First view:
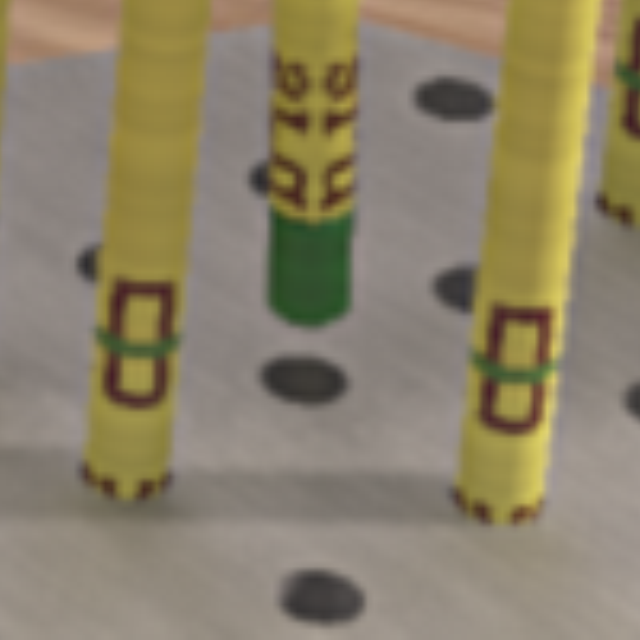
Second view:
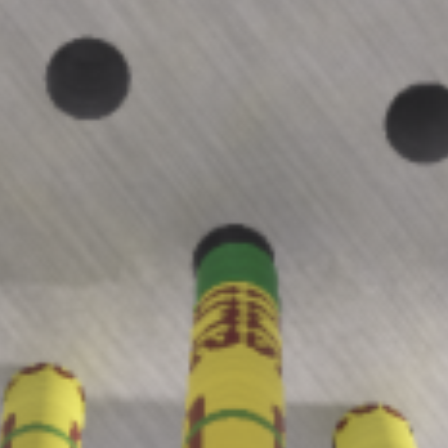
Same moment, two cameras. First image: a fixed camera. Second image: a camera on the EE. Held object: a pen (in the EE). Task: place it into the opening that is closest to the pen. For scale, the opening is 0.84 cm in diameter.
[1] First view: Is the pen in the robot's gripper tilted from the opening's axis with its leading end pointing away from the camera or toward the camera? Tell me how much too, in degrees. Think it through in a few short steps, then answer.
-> If it were straight, the pen would be seen about 56° from end-on
It's seen about 56° from end-on
Its back end leans 56 - 56 = 0°
Answer: 0°

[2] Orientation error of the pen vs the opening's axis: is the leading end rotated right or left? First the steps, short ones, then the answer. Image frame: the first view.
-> Leading end at (308, 310)
30 mm back along its center line: (315, 37)
If it were straight, that would be at (335, 36)
The difference has a component of 20.0 px left
At about 11.02 px/mm, that's 20.0 / 11.02 = 1.8 mm
Its back end leans asin(1.8 / 30) = 3° that way, so its leading end points right
Answer: right

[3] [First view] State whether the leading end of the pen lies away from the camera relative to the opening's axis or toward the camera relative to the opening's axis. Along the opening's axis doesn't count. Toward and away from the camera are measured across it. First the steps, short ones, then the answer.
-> The first view: leading end at (308, 310), opening at (304, 379)
The second view: leading end at (237, 278), opening at (233, 264)
Let g be the gap along the axis, d the offset away from the first view's camera, and s the offset to the right in the first view
s ≈ -0.2 mm
In the first view it looks 6.4 mm out along the axis: 0.83 g + 0.56 d = 6.4
In the second view it looks 1.4 mm out along the axis: 0.31 g - 0.87 d + 0.38 s = 1.4
Solving: g = 7.1 mm, d = 0.8 mm
Answer: away
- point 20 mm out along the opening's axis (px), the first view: (321, 199)
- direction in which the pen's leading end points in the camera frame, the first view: [0.04, 0.91, 0.42]
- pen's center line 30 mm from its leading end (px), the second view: (235, 394)
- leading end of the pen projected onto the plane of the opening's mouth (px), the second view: (233, 256)
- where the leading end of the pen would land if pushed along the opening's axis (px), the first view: (302, 374)
